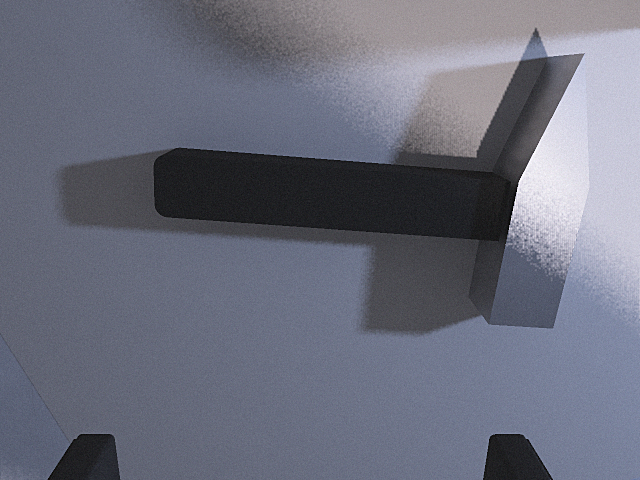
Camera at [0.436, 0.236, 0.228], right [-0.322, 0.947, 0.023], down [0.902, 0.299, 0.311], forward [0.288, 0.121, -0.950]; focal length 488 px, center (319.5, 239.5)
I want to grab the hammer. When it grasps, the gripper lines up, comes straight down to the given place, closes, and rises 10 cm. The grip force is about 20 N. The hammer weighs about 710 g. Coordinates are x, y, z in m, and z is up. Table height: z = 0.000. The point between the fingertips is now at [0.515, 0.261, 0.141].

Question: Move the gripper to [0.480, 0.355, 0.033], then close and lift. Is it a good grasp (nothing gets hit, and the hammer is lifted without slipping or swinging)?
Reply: No.

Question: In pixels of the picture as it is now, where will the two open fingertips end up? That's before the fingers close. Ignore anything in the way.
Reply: [444, 273] and [628, 274]

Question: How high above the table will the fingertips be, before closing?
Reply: 0.033 m

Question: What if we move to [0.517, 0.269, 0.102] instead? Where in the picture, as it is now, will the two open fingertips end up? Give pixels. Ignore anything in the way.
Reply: [191, 385] and [459, 386]

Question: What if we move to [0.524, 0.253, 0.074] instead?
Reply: [162, 342] and [390, 344]

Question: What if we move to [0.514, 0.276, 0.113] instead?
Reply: [210, 405] and [498, 405]

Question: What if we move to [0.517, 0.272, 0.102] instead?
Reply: [202, 386] and [469, 387]
